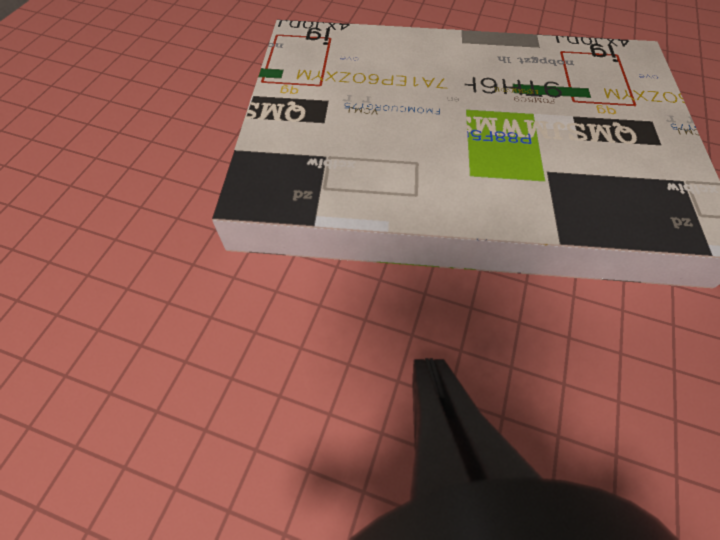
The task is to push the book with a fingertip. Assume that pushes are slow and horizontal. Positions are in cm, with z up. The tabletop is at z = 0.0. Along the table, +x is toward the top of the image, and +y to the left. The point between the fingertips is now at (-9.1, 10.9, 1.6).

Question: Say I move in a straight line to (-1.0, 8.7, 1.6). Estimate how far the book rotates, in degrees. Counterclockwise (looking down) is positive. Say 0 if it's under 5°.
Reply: 0

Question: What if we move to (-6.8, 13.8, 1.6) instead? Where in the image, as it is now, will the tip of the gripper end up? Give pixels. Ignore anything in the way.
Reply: (334, 304)

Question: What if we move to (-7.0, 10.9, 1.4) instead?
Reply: (422, 310)
